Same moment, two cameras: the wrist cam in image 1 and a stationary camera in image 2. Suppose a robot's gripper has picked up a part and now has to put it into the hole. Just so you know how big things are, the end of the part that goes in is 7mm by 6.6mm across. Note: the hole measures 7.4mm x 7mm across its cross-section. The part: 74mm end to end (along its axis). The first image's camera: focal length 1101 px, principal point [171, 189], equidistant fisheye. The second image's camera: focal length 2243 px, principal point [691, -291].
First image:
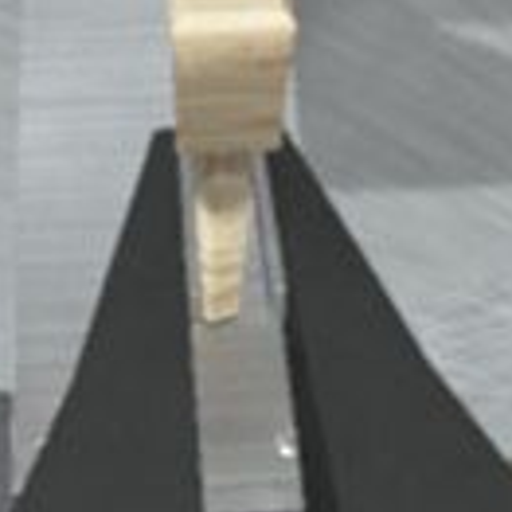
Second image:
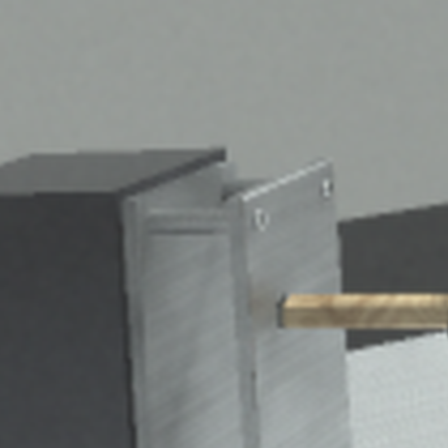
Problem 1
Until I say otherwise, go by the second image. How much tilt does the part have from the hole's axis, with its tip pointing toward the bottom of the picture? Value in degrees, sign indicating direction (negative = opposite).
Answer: 0

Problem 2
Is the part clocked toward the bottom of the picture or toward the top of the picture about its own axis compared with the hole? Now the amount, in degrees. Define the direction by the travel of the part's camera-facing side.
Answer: 0°

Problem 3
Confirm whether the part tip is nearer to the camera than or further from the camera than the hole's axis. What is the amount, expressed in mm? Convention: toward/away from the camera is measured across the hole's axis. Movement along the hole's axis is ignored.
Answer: nearer, 0.1 mm
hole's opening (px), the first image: [216, 304]
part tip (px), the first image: [217, 299]
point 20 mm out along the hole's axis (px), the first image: [218, 247]
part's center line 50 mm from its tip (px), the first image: [224, 117]
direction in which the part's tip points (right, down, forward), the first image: [0.02, 0.46, 0.89]
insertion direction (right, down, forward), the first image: [0.02, 0.46, 0.89]
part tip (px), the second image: [290, 313]
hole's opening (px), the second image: [283, 312]
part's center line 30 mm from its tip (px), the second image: [425, 312]
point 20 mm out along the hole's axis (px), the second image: [373, 311]
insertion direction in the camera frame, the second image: [-0.96, 0.08, 0.26]
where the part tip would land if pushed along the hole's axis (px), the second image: [283, 313]
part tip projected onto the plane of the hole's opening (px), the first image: [216, 303]

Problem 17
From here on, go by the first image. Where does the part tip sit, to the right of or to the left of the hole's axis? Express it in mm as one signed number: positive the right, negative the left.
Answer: 0.1
